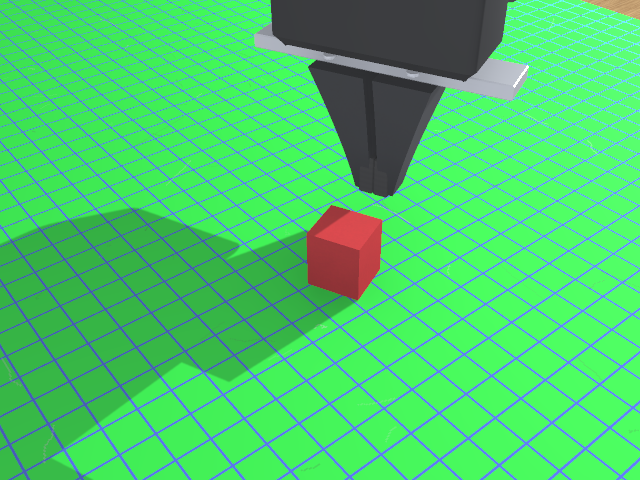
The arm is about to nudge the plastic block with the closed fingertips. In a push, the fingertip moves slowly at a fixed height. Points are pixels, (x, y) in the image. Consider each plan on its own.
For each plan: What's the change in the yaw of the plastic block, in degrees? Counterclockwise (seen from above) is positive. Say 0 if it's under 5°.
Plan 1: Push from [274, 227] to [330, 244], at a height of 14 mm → 0
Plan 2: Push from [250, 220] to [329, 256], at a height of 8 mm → 0
